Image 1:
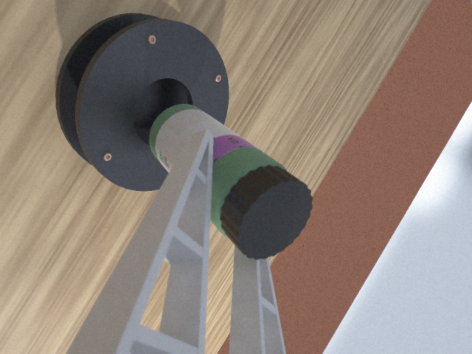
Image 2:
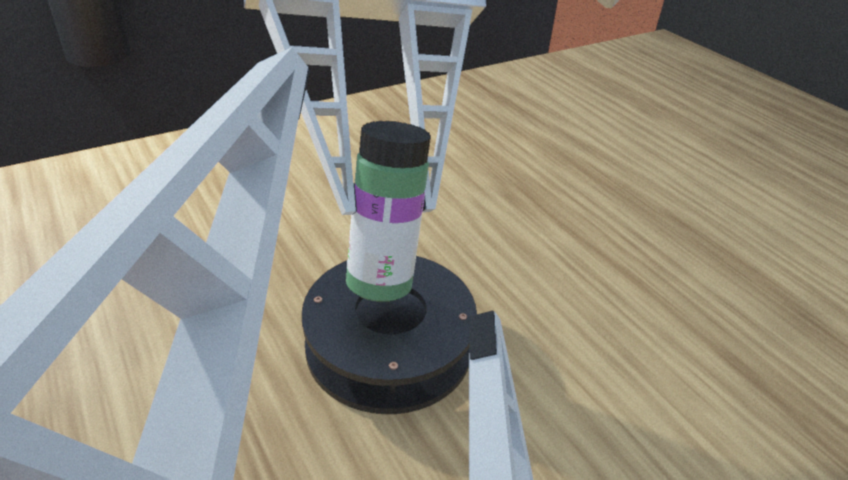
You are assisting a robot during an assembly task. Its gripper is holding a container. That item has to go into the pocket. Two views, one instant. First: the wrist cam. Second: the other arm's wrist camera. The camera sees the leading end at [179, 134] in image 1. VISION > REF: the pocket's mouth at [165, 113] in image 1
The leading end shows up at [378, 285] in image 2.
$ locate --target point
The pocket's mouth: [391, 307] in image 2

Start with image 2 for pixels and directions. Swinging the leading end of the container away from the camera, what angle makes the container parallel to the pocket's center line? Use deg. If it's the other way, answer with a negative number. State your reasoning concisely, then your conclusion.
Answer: Leading end at [378, 285]
50 mm back along its center line: [388, 199]
If it were straight, that would be at [379, 209]
The difference has a component of 12.3 px away from the camera
At about 1.21 px/mm, that's 12.3 / 1.21 = 10.2 mm
Its back end leans asin(10.2 / 50) = 12° that way, so its leading end points toward the camera
Answer: 12
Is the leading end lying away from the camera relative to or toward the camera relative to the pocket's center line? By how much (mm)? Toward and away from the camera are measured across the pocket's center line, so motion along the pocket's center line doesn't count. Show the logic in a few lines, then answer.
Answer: Image 2: leading end at [378, 285], pocket at [391, 307]
Image 1: leading end at [179, 134], pocket at [165, 113]
Let g be the gap along the axis, d the offset away from image 2's camera, and s the offset to the right in image 2
s ≈ -6.8 mm
In image 2 it looks 11.5 mm out along the axis: 0.7 g + 0.71 d + 0.01 s = 11.5
In image 1 it looks 11.4 mm out along the axis: 0.62 g - 0.47 d - 0.63 s = 11.4
Solving: g = 13.6 mm, d = 2.8 mm
Answer: 2.8 mm away
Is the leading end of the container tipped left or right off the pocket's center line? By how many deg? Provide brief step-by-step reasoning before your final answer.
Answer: Leading end at [378, 285]
50 mm back along its center line: [388, 199]
If it were straight, that would be at [379, 209]
The difference has a component of 9.2 px right
At about 2.06 px/mm, that's 9.2 / 2.06 = 4.5 mm
Its back end leans asin(4.5 / 50) = 5° that way, so its leading end points left
Answer: 5° left
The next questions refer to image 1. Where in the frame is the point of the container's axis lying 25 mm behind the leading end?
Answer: [200, 153]
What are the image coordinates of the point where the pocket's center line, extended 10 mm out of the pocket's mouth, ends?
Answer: [176, 119]
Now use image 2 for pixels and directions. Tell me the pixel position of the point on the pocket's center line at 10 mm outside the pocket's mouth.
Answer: [391, 294]
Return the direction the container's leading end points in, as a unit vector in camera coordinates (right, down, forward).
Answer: [-0.13, 0.88, 0.45]
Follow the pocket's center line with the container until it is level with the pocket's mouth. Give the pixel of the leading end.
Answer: [378, 303]
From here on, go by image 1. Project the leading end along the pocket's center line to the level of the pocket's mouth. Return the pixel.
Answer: [164, 126]
